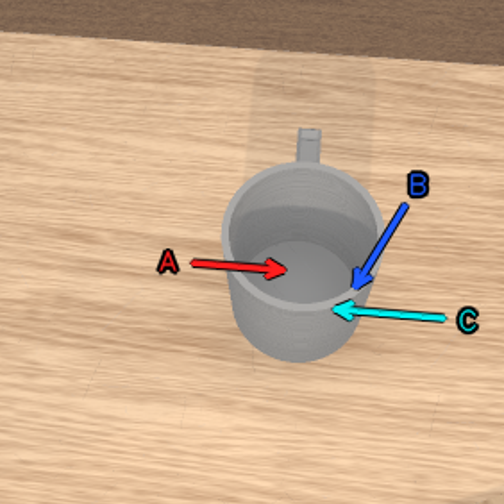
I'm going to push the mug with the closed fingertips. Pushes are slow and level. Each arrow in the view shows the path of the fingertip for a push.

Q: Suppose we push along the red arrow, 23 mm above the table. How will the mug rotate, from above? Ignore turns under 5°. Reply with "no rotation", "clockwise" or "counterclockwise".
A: no rotation
